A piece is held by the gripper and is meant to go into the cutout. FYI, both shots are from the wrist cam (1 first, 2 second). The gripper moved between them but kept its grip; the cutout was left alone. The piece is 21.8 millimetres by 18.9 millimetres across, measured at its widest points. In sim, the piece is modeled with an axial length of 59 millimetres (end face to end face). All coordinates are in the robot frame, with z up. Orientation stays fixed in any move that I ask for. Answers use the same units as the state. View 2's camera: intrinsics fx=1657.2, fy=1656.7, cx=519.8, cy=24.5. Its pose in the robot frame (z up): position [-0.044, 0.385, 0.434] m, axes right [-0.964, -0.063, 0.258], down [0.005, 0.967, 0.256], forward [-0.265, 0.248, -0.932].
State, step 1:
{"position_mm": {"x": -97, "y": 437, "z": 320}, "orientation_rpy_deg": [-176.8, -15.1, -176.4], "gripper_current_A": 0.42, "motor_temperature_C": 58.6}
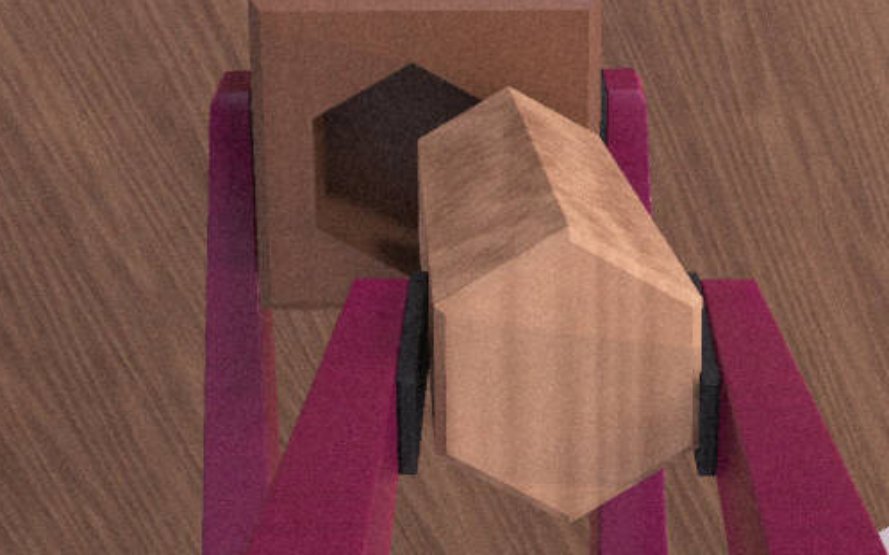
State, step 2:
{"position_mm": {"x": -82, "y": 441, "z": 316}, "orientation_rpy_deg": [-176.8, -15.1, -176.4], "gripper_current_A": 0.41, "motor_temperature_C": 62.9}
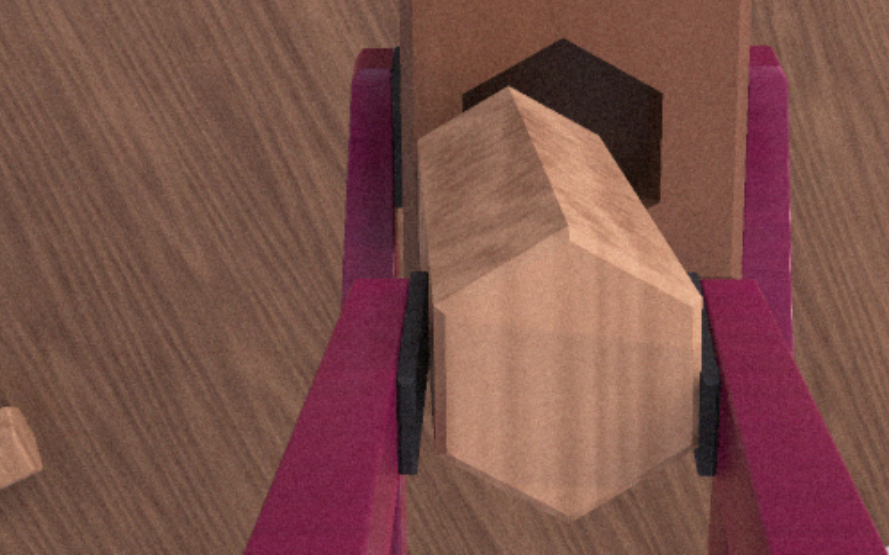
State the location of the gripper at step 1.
{"x": -97, "y": 437, "z": 320}
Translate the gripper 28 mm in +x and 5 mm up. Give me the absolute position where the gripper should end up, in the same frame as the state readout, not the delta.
{"x": -54, "y": 441, "z": 321}
